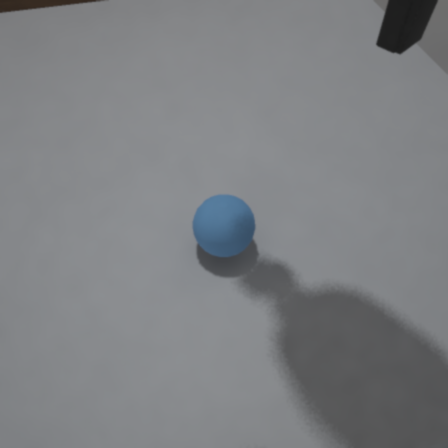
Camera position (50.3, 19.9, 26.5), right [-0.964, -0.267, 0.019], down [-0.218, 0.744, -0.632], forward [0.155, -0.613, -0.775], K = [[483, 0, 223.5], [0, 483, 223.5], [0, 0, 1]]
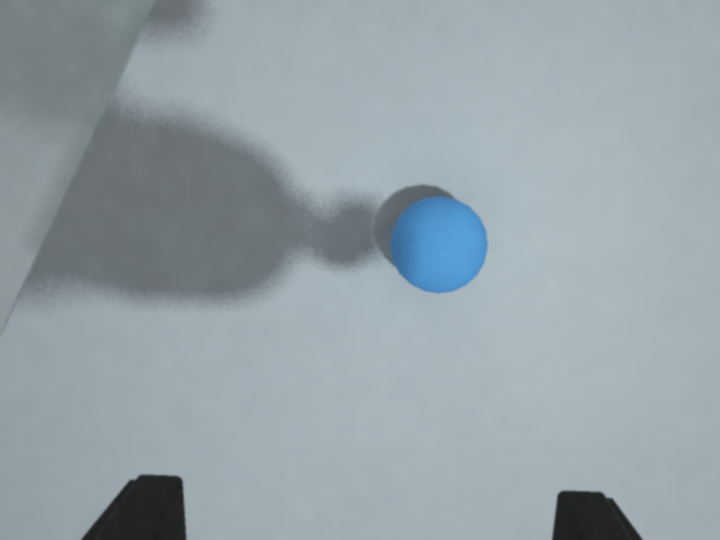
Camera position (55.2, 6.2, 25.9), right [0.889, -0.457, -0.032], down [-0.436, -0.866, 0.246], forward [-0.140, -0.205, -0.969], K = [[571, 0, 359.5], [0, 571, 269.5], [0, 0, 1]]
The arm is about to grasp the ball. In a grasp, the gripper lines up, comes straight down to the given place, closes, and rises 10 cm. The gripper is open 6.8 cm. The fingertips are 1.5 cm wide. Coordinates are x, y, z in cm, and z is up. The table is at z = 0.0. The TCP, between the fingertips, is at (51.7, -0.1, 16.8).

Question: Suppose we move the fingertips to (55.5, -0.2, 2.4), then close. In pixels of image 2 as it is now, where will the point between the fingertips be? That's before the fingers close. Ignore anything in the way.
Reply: (454, 262)

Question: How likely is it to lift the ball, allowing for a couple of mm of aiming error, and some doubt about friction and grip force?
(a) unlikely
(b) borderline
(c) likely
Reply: c

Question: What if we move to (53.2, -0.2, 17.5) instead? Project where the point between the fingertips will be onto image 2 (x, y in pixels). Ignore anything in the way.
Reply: (445, 526)

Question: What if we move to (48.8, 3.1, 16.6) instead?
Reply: (147, 443)

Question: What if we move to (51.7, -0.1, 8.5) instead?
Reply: (372, 353)

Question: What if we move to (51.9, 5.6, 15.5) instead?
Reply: (240, 239)

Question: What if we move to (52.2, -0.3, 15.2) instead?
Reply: (394, 473)
